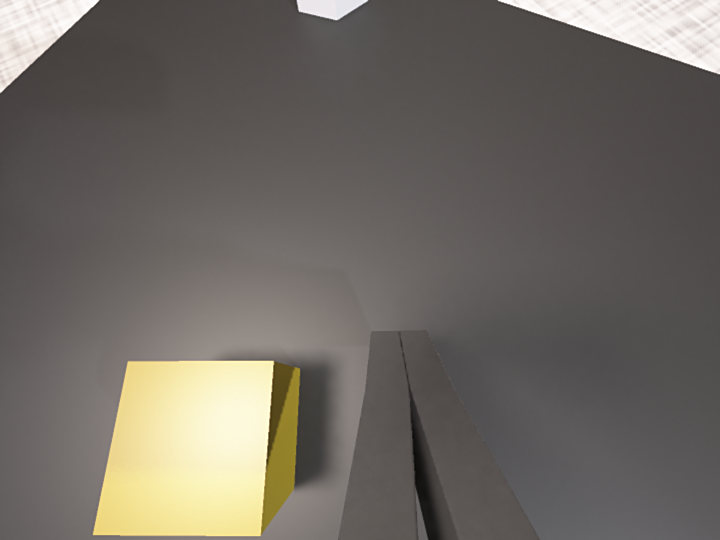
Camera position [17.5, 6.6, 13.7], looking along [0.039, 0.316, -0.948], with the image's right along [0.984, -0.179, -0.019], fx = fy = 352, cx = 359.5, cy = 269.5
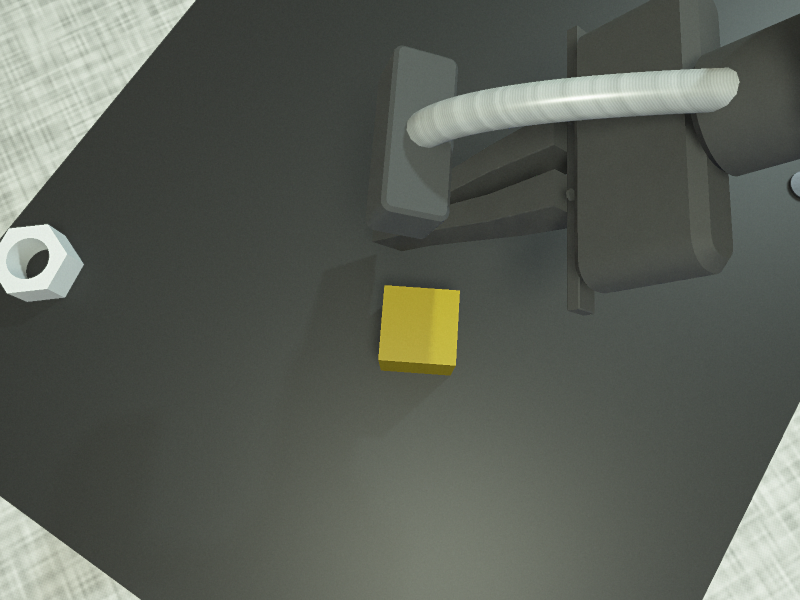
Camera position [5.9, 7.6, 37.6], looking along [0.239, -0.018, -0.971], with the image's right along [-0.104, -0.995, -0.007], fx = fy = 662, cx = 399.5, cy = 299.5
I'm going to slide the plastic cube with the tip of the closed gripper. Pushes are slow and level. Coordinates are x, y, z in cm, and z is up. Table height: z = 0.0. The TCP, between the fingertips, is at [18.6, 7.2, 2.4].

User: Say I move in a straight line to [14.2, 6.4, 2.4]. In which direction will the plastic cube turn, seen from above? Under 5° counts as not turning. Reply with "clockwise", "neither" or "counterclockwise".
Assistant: neither
